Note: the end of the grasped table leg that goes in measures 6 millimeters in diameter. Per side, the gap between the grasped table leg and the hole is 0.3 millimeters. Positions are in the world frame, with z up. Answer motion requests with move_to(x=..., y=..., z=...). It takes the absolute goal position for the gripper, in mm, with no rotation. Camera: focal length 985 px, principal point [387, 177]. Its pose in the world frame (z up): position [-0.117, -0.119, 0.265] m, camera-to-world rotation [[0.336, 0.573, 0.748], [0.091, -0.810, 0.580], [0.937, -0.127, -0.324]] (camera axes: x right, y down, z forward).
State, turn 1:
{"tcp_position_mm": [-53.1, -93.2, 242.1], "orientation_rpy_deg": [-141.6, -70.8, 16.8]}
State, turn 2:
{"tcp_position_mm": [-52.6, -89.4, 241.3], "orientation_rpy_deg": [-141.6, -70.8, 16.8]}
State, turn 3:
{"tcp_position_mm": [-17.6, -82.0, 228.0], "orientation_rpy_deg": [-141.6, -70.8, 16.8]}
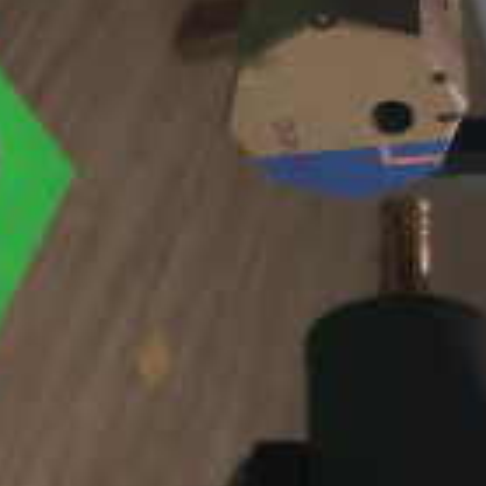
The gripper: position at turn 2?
[-52.6, -89.4, 241.3]

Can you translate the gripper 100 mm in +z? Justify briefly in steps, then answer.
Now at [-17.6, -82.0, 228.0]
Move by [0.0, 0.0, 100.0]
x: -17.6 + 0.0 = -17.6
y: -82.0 + 0.0 = -82.0
z: 228.0 + 100.0 = 328.0
Answer: move_to(x=-17.6, y=-82.0, z=328.0)

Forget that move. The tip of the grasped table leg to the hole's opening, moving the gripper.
move_to(x=-12.7, y=-62.3, z=222.9)

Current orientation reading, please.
[-141.6, -70.8, 16.8]
